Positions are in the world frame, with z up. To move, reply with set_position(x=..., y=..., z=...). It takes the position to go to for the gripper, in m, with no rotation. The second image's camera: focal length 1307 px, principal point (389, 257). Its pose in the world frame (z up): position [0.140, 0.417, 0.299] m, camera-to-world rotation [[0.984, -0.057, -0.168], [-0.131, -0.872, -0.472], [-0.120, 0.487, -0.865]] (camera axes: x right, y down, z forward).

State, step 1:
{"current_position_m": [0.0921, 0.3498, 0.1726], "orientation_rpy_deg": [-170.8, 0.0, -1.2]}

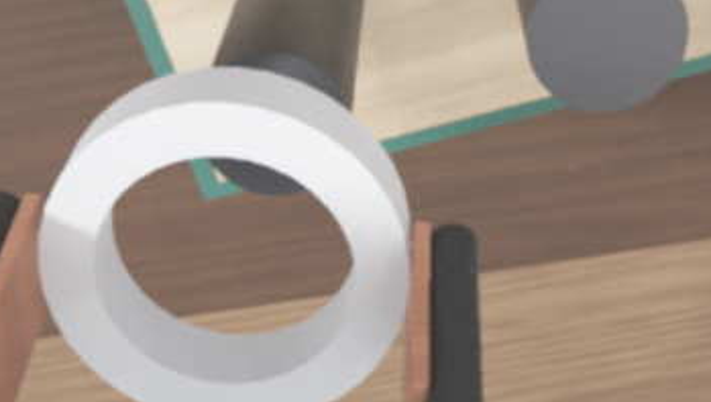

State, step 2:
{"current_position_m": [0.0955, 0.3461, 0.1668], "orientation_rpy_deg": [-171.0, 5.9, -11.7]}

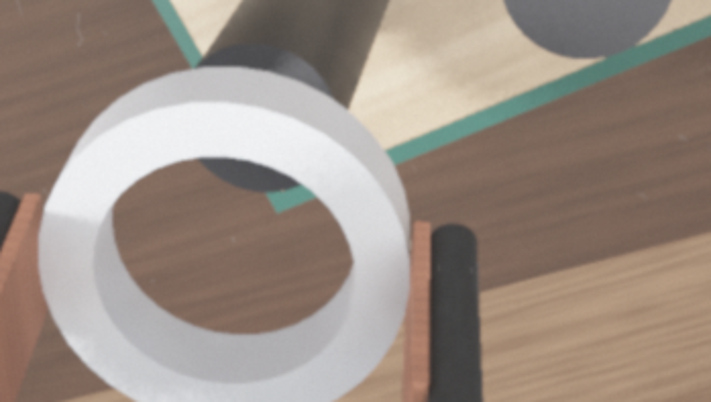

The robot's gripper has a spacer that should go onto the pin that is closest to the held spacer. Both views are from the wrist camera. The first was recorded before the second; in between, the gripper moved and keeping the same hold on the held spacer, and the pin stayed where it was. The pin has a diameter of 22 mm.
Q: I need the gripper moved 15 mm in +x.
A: set_position(x=0.1105, y=0.3461, z=0.1668)
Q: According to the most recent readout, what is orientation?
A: [-171.0, 5.9, -11.7]
